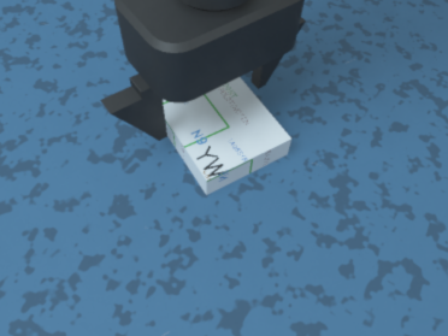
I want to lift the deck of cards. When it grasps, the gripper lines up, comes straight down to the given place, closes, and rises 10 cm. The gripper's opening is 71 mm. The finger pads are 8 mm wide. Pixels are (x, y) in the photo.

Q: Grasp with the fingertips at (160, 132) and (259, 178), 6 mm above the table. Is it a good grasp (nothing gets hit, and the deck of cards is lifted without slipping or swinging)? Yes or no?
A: No
